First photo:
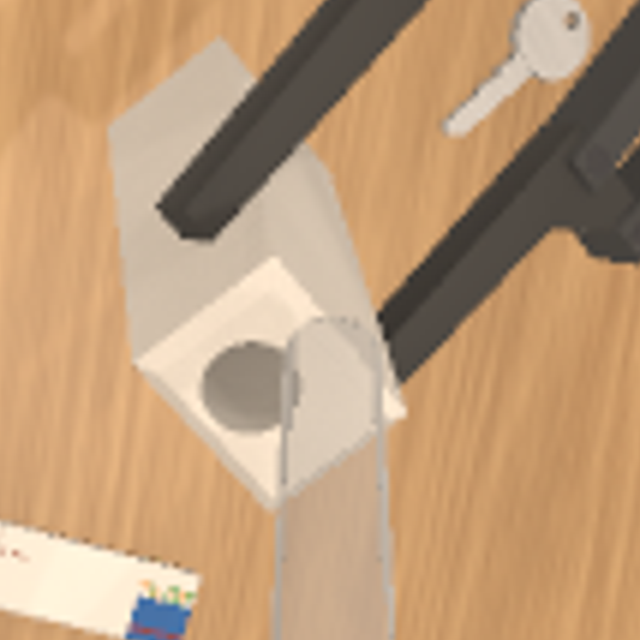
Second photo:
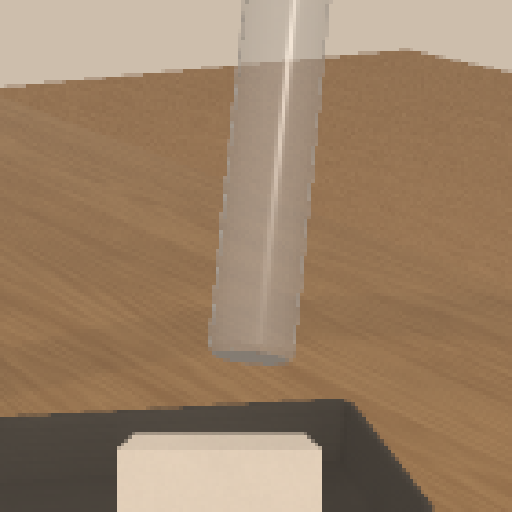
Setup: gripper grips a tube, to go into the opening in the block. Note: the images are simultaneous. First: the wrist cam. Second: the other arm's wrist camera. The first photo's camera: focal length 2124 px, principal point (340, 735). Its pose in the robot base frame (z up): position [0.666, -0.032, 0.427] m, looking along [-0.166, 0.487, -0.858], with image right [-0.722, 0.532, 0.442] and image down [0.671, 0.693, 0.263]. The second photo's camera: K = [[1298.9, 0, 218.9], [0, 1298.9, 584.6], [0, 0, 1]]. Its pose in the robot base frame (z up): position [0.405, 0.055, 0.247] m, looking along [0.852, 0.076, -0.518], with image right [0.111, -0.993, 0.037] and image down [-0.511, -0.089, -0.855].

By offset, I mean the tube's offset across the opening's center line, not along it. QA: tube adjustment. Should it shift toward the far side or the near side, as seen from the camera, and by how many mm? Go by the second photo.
Far side, 13 mm
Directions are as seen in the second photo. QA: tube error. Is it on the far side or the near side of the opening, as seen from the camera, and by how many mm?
Near side, 13 mm
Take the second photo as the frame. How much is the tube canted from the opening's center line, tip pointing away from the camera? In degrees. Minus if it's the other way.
-4.3
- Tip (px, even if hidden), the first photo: (332, 359)
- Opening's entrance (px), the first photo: (251, 388)
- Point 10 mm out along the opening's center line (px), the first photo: (258, 422)
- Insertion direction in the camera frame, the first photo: [-0.12, -0.59, 0.80]
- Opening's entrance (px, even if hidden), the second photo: (238, 435)
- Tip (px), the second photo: (250, 357)
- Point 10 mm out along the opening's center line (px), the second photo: (239, 372)
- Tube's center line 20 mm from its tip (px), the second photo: (264, 223)
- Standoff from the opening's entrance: 11 mm
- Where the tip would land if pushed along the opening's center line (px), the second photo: (250, 433)
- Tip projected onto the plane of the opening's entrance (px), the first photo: (322, 322)
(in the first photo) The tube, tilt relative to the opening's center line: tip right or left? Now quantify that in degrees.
6.3° right
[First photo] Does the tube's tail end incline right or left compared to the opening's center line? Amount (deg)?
6.3° left
